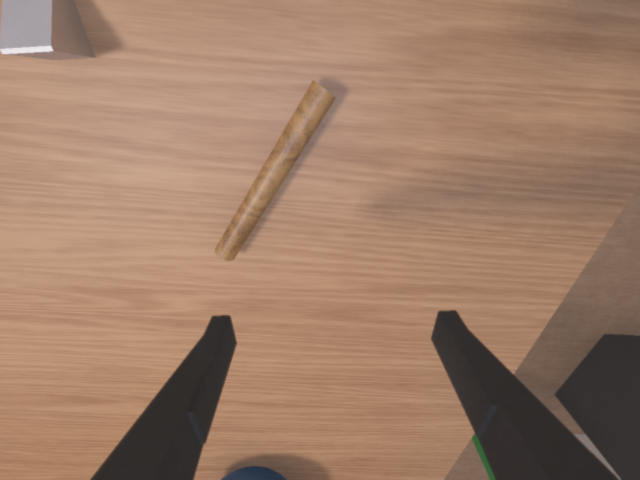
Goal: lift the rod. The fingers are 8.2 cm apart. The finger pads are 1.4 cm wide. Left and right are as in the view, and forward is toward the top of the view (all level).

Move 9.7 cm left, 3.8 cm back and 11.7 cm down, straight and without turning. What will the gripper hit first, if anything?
The table
